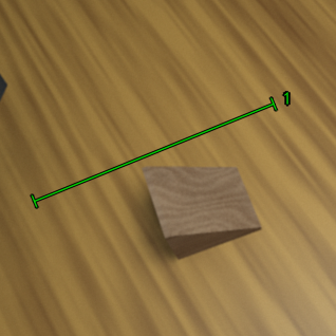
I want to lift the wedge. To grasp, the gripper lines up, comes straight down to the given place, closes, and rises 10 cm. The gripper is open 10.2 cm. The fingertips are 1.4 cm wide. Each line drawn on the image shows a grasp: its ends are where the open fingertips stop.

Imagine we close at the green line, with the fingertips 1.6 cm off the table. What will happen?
The fingers miss it, and close on air.
